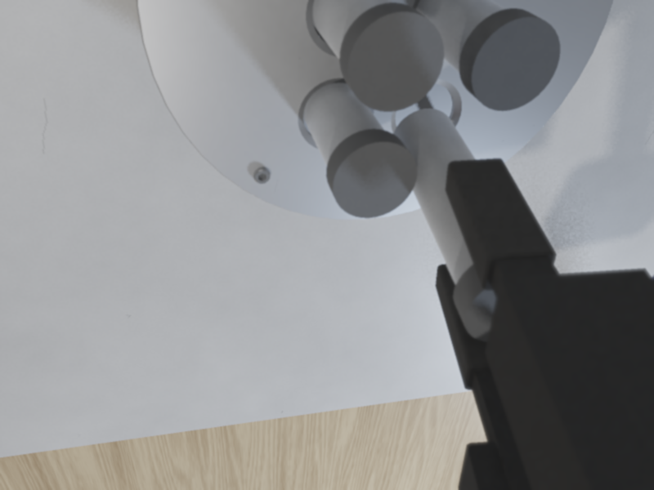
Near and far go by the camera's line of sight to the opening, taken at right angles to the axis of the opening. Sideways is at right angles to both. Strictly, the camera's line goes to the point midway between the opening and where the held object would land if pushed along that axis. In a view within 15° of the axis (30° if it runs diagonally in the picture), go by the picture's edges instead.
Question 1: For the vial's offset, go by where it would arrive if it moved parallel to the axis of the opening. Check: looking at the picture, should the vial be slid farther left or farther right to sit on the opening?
Farther right
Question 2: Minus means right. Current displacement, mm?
5 mm
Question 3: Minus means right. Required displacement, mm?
-5 mm
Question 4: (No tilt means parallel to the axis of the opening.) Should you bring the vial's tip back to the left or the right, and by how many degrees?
The left, 6.2°
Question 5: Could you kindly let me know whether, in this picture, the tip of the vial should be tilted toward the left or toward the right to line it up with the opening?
The tip should be tilted toward the left.
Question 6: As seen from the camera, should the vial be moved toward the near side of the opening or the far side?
far
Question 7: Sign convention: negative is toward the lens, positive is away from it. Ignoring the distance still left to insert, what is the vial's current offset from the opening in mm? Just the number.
-4
